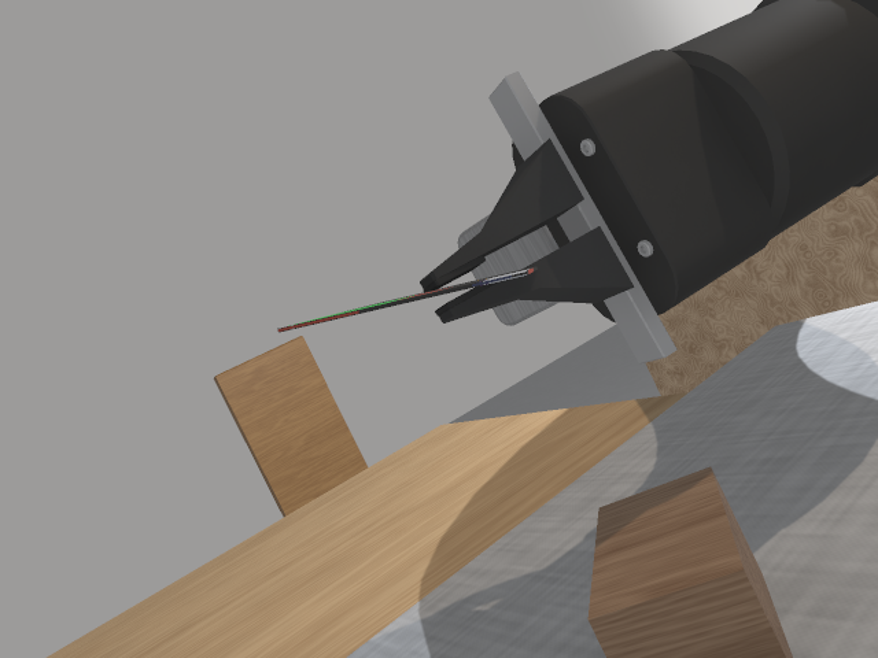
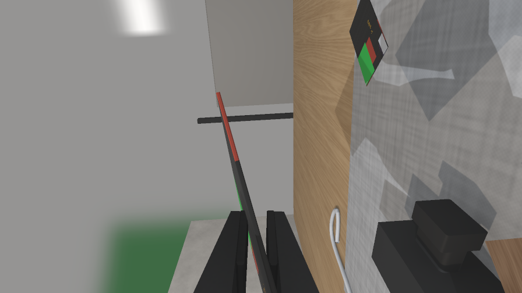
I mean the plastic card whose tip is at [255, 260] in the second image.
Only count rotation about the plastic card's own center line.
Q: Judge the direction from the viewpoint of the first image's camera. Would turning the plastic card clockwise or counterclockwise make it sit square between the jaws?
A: counterclockwise
